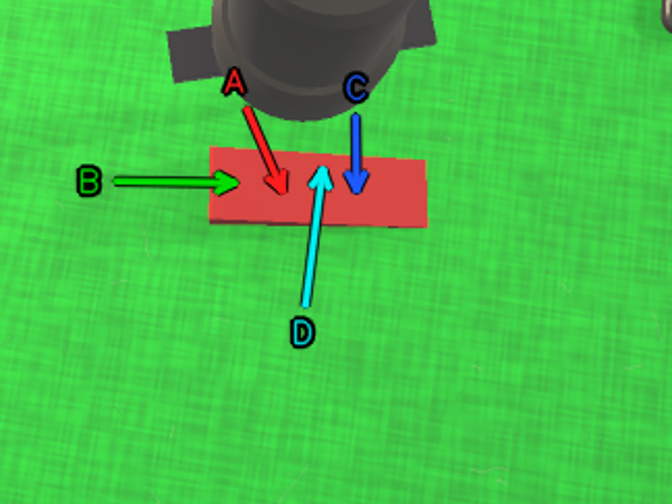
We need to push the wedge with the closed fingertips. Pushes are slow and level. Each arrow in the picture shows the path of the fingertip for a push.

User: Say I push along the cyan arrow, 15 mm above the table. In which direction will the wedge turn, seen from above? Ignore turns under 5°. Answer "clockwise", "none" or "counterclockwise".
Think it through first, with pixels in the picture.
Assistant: The push goes from (305, 304) to (322, 169).
In the picture, it goes mostly up.
The center of mass is at (289, 189).
The push's line passes right of the center of mass.
Pushing up, right of the center of mass, turns it counterclockwise.
Answer: counterclockwise
